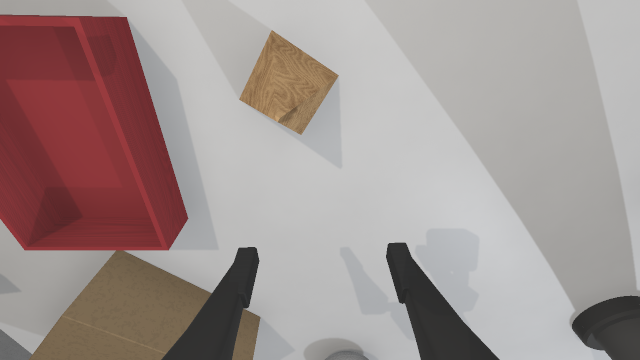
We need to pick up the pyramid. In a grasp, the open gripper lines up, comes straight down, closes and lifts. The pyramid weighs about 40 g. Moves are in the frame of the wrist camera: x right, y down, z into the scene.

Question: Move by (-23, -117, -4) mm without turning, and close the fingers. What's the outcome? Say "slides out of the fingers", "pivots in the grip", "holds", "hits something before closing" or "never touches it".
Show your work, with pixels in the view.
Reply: Open fingertips: (209, 15) and (341, 10)
Their height above the table: 46 mm
Way in: clear.
Between the pads: nothing. They close 29 mm to the side of it.
Answer: never touches it
